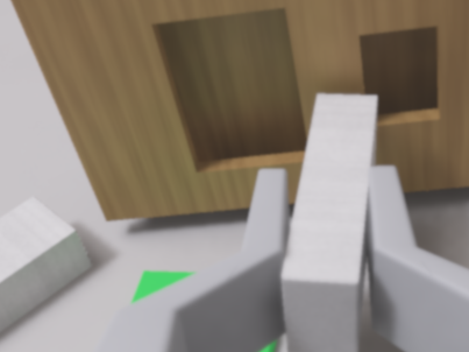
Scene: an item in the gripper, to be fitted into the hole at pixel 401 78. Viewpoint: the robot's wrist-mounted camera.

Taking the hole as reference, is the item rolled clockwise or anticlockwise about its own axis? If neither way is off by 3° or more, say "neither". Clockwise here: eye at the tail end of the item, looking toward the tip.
Clockwise
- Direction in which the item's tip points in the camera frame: [0.13, -0.69, 0.71]
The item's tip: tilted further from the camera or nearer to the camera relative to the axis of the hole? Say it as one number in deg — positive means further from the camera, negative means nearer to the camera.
3
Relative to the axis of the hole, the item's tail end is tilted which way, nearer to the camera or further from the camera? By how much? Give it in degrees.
Nearer, 3°
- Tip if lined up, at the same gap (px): (402, 90)
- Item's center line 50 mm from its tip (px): (323, 301)
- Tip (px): (347, 132)
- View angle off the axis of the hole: 35°
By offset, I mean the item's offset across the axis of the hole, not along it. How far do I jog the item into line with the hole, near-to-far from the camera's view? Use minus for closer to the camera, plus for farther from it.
-9.4 mm
